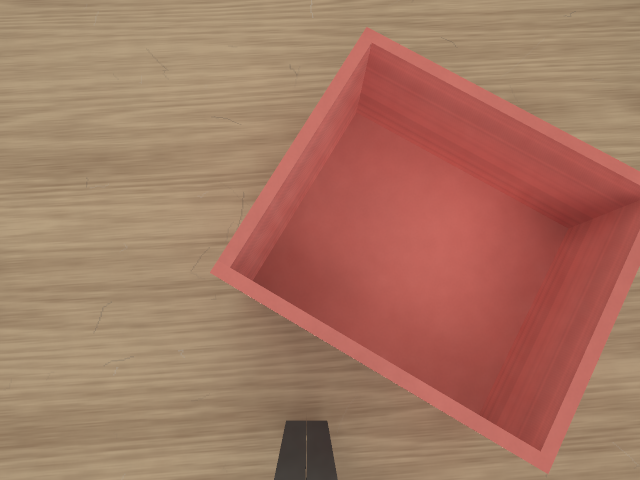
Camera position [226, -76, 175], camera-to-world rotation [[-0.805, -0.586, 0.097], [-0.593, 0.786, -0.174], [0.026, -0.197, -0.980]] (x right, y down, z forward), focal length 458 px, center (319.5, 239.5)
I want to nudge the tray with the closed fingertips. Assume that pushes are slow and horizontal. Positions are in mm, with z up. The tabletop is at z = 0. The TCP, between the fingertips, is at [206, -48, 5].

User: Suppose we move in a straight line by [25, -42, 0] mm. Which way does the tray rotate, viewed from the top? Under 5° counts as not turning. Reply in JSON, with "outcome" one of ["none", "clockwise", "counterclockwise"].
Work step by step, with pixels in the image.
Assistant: The push goes from [306, 432] to [321, 291].
In the image, it goes mostly up.
The center of mass is at [422, 248]. Projected to the push's height, it's at [414, 255].
The push's line passes left of the center of mass.
Pushing up, left of the center of mass, turns it clockwise.
Answer: {"outcome": "clockwise"}
